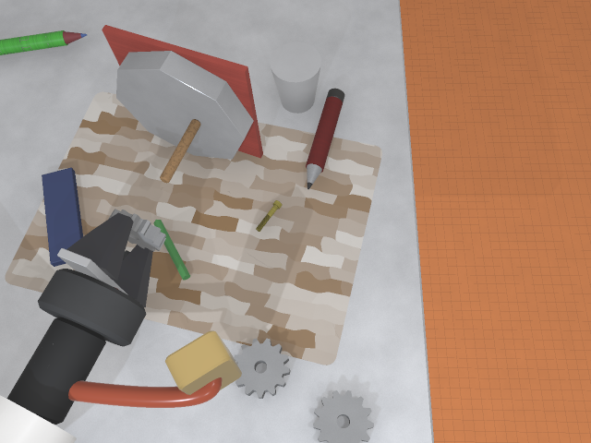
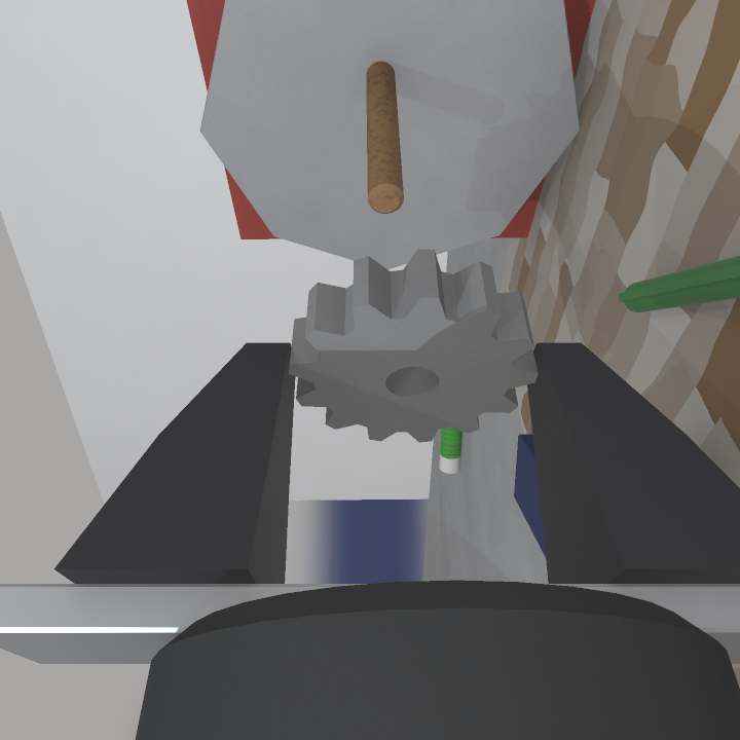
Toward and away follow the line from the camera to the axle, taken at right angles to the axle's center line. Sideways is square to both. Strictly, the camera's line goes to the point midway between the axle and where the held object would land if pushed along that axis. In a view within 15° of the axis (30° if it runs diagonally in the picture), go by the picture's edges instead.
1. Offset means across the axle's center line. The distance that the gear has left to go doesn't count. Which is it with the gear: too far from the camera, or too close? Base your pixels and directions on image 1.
Too far from the camera, 4 mm.

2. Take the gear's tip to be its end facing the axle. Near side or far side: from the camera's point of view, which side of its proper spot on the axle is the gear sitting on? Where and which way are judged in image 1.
Far side

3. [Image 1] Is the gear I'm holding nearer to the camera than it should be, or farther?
It's farther than it should be.
